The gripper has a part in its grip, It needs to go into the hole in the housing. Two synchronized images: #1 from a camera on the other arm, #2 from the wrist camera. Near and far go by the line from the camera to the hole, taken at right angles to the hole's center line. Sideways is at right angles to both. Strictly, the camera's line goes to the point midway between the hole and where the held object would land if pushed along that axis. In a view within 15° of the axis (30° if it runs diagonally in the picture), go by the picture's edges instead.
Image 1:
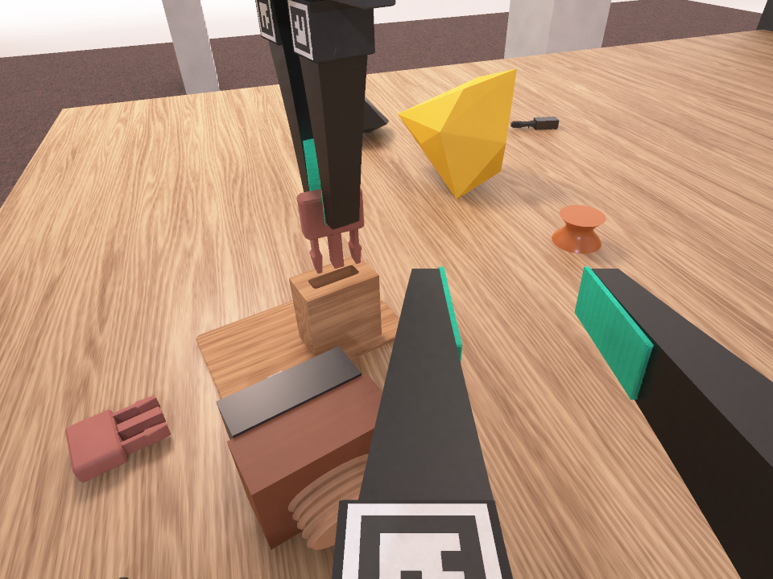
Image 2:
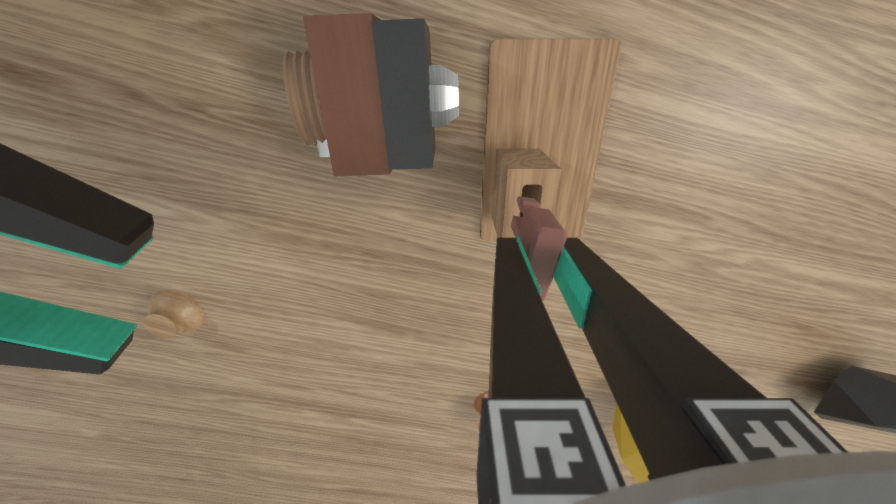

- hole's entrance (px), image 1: [333, 276]
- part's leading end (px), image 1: [337, 264]
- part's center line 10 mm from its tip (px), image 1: [335, 246]
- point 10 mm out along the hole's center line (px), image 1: [332, 259]
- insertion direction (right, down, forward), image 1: [0.03, 0.79, 0.61]
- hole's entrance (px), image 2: [529, 211]
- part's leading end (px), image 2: [519, 221]
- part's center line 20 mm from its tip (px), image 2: [530, 243]
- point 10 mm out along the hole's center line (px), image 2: [534, 220]
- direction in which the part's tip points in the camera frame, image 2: [0.00, -0.48, 0.88]
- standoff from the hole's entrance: 11.2 mm
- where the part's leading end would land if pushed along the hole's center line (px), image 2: [515, 211]
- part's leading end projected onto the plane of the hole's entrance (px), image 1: [339, 283]

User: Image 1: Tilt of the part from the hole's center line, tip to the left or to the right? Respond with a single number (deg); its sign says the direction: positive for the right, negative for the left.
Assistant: 0

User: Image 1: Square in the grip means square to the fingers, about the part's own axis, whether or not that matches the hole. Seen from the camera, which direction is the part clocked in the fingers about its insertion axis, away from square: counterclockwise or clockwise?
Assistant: clockwise

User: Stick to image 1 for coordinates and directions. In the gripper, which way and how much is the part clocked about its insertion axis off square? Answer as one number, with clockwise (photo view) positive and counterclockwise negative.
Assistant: 8°

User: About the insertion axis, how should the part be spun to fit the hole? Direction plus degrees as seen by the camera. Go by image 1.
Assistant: CCW 8°

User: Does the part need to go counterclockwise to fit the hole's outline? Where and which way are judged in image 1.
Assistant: Yes

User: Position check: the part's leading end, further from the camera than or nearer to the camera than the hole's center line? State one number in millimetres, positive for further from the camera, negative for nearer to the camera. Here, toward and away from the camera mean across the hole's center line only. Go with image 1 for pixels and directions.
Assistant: -5.9

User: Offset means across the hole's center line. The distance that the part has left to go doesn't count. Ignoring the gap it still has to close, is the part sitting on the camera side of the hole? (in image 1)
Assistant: Yes
